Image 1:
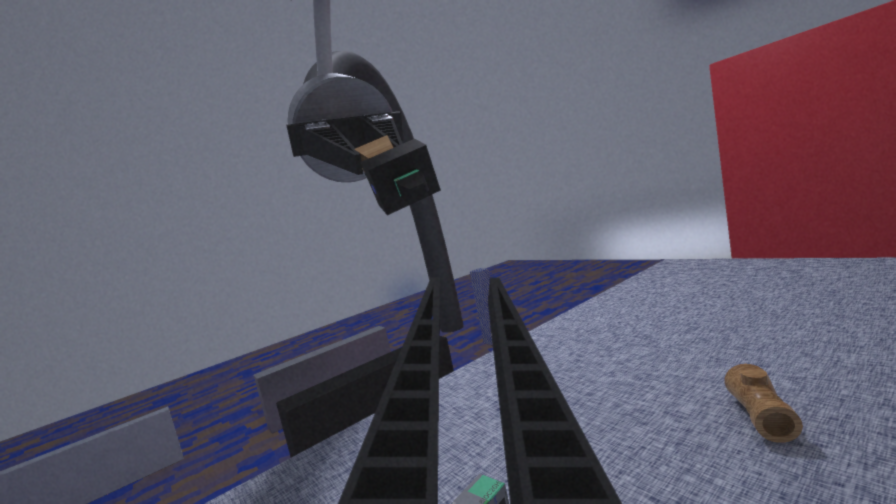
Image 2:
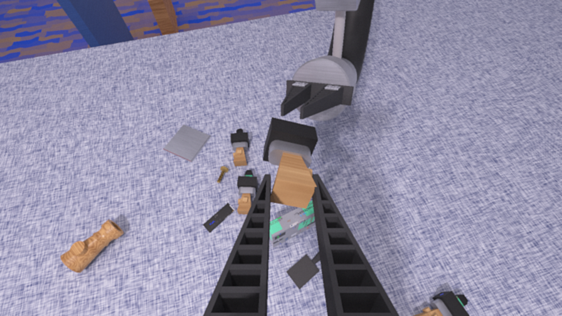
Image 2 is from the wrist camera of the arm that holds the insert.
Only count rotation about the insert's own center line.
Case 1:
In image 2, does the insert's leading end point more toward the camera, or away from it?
Away
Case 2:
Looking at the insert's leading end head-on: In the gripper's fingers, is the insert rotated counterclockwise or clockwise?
Counterclockwise
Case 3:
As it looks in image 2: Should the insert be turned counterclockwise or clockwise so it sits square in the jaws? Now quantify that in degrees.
15° counterclockwise
